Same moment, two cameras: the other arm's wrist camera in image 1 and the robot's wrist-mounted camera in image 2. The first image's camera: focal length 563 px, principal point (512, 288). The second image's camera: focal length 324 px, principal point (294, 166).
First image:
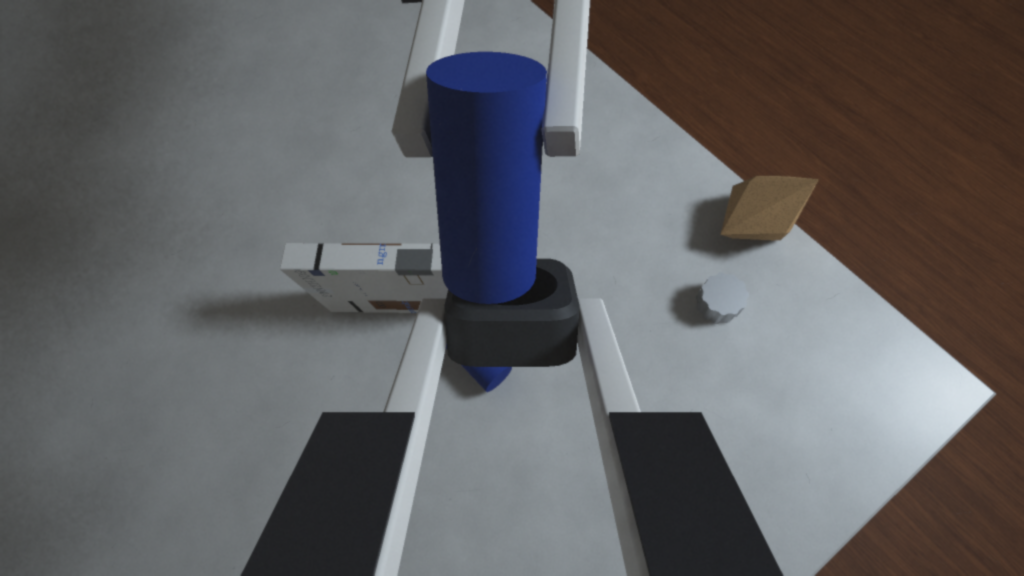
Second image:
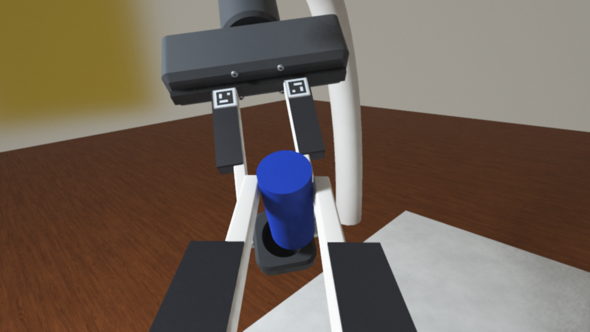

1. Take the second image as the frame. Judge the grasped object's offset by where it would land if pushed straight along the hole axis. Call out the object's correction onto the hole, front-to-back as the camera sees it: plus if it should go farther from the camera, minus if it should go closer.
-1.4 mm
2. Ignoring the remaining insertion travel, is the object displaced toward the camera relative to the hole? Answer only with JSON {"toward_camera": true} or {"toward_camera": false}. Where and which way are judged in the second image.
{"toward_camera": false}
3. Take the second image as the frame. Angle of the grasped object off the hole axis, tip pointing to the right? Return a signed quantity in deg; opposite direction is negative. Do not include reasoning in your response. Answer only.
1
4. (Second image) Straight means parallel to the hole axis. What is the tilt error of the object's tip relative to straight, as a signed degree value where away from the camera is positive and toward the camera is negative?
-13°
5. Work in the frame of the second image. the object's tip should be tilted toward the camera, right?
no
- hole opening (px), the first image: (510, 282)
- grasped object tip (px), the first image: (489, 273)
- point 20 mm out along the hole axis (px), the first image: (510, 214)
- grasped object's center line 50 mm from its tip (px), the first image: (486, 89)
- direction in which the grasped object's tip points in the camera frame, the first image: [-0.02, 0.77, 0.64]
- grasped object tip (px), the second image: (293, 229)
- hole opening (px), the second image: (283, 234)
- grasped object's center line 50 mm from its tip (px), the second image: (284, 176)
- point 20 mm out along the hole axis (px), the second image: (282, 224)
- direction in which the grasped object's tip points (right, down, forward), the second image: [0.07, 0.64, 0.77]
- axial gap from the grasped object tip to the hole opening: 3.6 mm
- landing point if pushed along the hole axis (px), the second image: (293, 231)
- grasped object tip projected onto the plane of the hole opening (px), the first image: (489, 284)
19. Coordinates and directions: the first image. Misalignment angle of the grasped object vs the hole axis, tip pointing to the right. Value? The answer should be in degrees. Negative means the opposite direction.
-1
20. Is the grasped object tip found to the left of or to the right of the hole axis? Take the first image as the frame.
left
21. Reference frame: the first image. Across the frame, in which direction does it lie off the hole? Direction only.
left
